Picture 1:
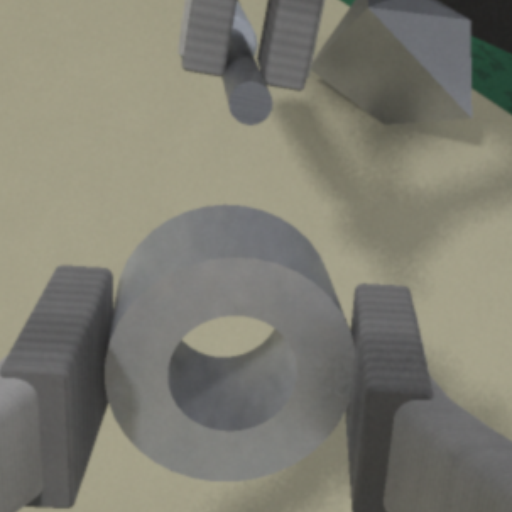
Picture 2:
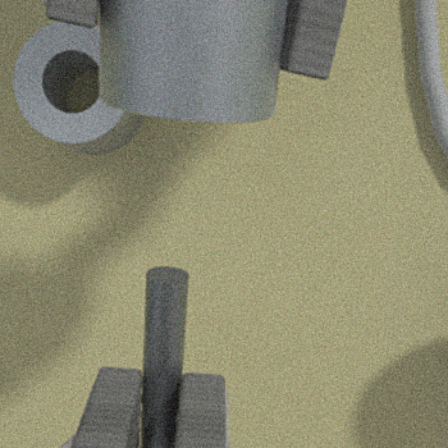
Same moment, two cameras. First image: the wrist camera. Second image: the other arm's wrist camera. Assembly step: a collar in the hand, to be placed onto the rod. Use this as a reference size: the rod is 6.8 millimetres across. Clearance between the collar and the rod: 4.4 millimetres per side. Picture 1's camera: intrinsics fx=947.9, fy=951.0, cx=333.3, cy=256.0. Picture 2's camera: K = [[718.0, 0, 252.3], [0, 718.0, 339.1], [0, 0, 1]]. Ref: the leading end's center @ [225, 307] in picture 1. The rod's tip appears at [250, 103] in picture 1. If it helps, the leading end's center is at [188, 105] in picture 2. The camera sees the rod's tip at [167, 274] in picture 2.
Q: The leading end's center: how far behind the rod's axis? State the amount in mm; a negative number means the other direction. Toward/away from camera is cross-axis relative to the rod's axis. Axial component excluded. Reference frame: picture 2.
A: +25
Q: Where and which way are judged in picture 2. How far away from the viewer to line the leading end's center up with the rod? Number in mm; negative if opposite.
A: -25
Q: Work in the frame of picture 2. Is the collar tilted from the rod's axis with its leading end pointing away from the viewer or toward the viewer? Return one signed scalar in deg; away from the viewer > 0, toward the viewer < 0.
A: 0
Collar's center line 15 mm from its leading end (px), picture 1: [230, 355]
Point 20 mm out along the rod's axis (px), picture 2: [174, 147]
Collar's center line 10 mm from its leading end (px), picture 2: [192, 43]
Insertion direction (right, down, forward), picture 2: [-0.10, 0.88, 0.46]
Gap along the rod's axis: 22 mm
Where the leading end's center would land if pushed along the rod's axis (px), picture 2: [181, 224]
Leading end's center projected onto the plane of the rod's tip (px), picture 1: [219, 252]
